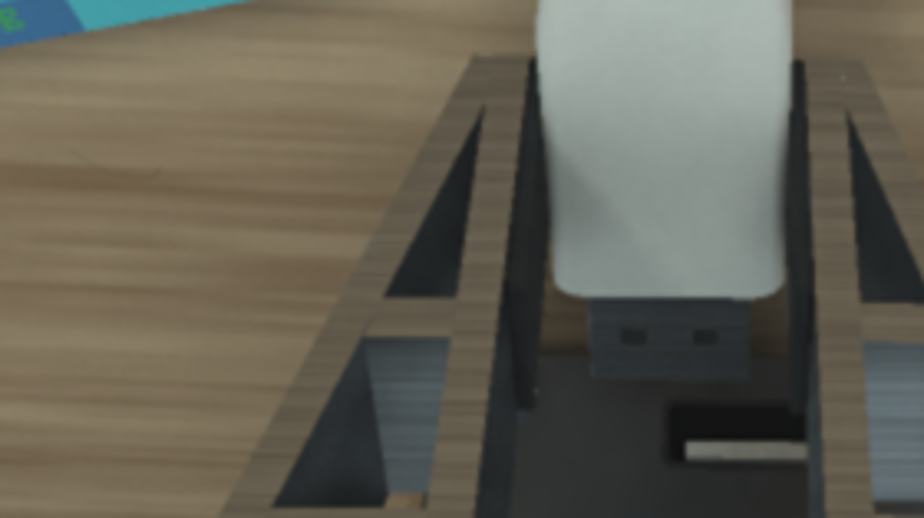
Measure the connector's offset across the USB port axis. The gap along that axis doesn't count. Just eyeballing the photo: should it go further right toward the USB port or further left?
It should go further right.

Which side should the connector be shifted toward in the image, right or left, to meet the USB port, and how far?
Right, 6 mm
